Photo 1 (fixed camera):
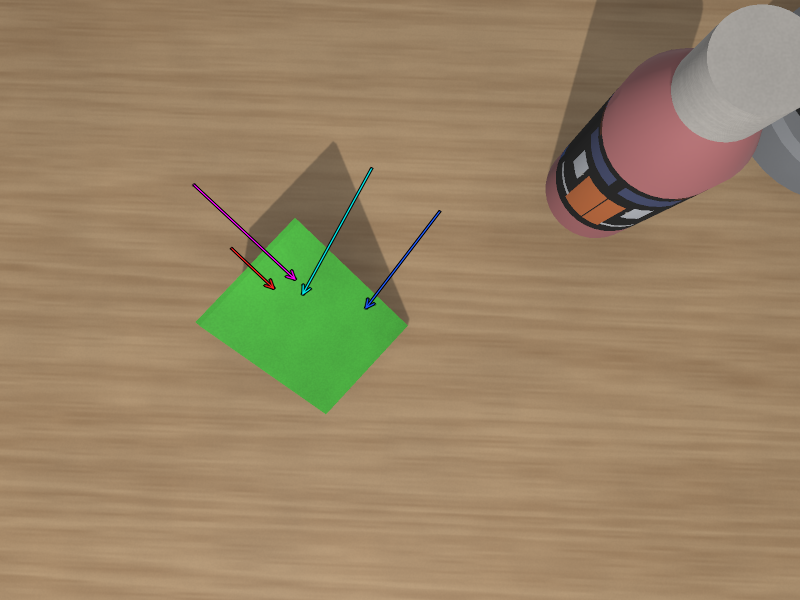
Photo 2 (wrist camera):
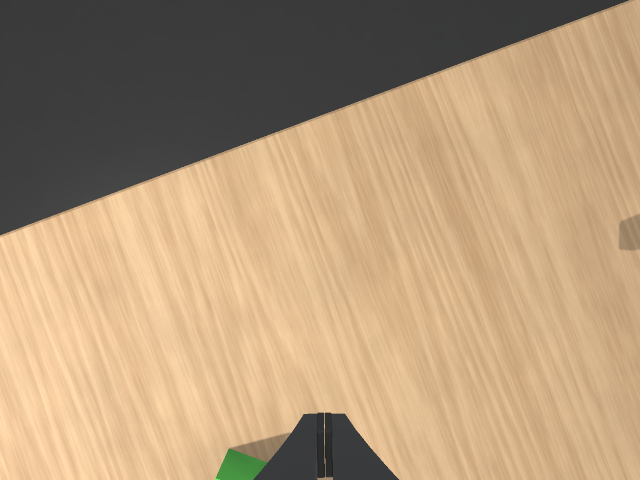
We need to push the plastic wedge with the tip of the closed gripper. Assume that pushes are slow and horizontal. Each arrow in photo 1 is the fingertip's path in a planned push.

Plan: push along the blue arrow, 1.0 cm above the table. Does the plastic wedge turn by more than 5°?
Yes

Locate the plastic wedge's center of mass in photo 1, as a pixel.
(300, 311)
